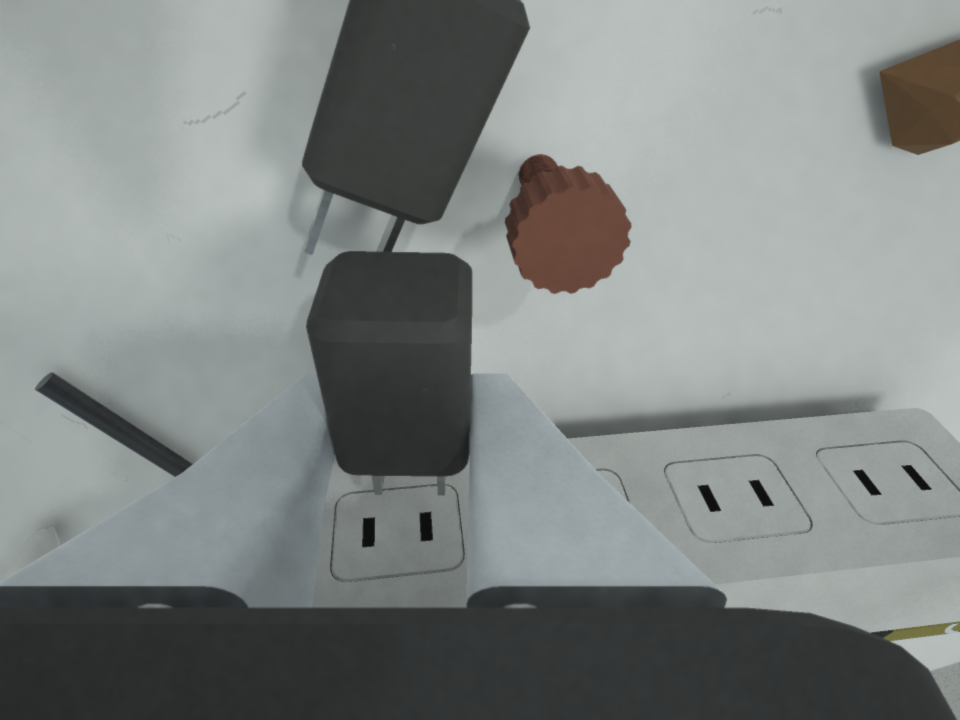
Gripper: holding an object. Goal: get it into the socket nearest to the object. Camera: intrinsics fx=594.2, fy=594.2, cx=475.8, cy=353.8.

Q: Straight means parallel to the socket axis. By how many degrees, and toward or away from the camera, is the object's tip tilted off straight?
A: 3 degrees, away from the camera.
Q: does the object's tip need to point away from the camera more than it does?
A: no
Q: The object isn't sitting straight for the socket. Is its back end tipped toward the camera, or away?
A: Toward
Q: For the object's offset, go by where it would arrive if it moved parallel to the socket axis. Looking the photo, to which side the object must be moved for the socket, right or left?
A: Left
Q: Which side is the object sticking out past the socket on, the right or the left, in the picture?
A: right
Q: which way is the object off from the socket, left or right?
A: right
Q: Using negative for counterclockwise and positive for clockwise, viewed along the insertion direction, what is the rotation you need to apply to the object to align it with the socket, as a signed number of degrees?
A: -7°
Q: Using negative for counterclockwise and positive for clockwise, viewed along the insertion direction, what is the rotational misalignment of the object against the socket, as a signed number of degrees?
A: +7°
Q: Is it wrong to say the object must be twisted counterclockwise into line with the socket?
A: No
